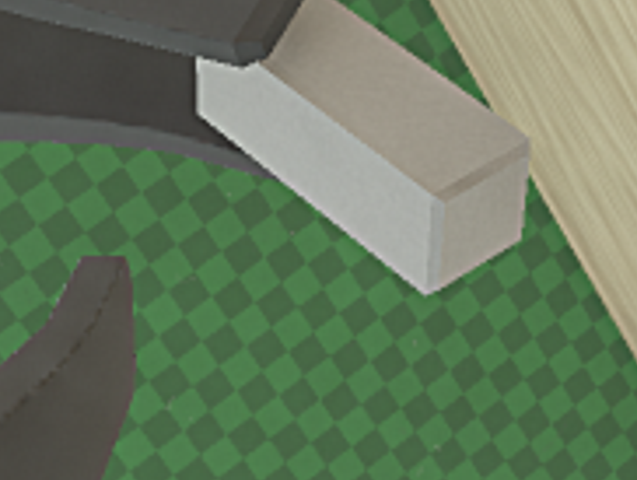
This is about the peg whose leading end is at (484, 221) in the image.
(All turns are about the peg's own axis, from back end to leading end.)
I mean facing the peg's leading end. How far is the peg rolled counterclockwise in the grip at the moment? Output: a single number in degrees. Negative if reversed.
-18
